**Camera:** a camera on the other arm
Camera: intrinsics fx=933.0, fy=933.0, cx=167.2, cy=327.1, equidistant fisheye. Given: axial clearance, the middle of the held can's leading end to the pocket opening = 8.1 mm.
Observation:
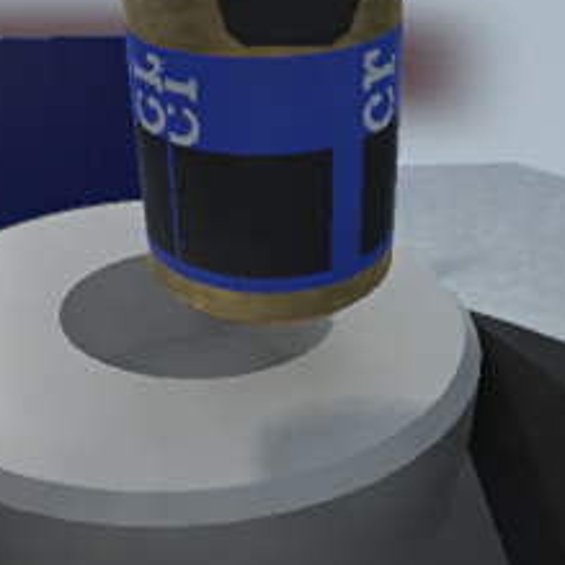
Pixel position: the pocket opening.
x=197, y=305

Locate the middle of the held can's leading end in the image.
x=271, y=266

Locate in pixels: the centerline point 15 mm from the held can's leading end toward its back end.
x=267, y=137

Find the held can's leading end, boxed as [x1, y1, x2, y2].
[170, 217, 371, 325]

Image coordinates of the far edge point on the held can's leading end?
x=267, y=217

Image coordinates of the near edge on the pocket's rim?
x=192, y=379

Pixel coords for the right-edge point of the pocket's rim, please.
x=335, y=305

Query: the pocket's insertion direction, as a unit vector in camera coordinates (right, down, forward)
[0.03, 0.87, 0.49]

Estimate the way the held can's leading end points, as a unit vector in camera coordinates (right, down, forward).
[0.08, 0.81, 0.59]

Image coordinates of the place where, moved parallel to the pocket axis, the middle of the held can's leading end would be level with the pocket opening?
x=269, y=334

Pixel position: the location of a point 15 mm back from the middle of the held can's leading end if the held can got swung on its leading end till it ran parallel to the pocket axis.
x=272, y=130

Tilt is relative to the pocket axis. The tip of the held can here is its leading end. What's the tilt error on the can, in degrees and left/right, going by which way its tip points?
2° right

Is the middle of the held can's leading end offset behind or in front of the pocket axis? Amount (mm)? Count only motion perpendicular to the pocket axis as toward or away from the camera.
in front, 6.8 mm

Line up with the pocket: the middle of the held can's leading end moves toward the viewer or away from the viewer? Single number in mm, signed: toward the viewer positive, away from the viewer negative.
-6.8

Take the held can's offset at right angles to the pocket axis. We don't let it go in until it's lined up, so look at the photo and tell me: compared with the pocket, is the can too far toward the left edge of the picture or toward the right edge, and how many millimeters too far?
Toward the right edge, 8.1 mm

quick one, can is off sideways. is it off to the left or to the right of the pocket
to the right

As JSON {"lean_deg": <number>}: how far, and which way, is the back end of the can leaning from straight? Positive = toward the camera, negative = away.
{"lean_deg": 7}

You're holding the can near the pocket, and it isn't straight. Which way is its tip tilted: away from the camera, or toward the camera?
away
